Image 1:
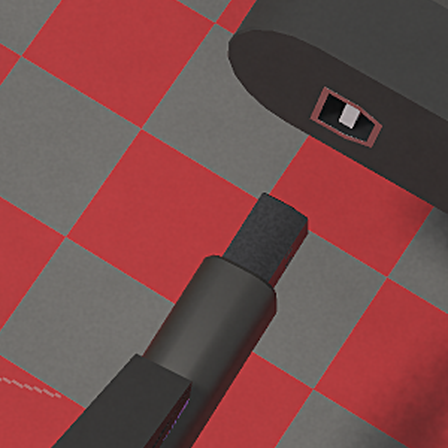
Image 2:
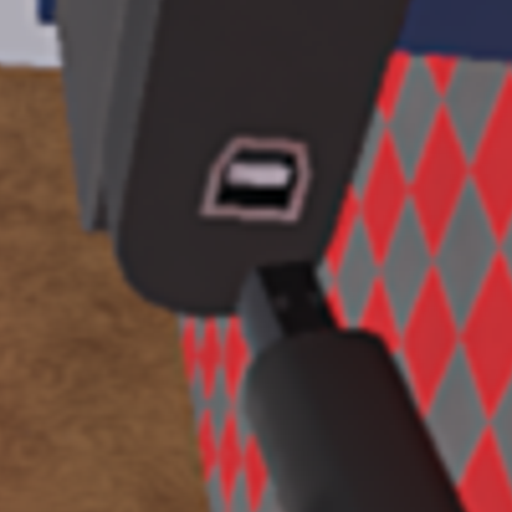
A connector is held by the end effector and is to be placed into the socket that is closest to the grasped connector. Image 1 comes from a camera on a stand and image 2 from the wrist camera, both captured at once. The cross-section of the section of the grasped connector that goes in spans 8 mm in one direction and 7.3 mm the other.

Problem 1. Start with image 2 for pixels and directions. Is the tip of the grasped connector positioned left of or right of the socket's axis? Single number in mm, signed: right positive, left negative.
-0.9
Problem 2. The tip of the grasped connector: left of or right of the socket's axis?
Left
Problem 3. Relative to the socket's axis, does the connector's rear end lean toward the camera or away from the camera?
Away
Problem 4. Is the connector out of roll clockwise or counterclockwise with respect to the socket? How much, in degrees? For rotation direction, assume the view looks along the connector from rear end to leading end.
8° counterclockwise
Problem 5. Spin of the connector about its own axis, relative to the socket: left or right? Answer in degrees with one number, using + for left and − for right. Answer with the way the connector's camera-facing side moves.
8
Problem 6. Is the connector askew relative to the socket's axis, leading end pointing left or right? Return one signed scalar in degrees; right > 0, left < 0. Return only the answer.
-6
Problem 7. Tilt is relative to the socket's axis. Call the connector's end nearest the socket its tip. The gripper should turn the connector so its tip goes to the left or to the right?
So the tip goes to the right.
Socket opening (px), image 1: (347, 119)
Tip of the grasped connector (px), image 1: (286, 213)
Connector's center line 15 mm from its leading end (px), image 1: (231, 299)
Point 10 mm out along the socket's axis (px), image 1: (312, 173)
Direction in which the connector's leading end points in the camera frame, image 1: [0.54, -0.83, 0.15]
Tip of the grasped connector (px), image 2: (278, 289)
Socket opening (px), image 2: (259, 179)
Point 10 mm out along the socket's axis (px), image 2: (274, 238)
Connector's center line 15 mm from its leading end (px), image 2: (323, 396)
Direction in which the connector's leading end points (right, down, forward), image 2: [-0.21, -0.75, 0.63]
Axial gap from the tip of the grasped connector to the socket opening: 18.0 mm
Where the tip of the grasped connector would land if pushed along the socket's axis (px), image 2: (250, 178)
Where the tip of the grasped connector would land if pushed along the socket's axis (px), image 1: (348, 116)
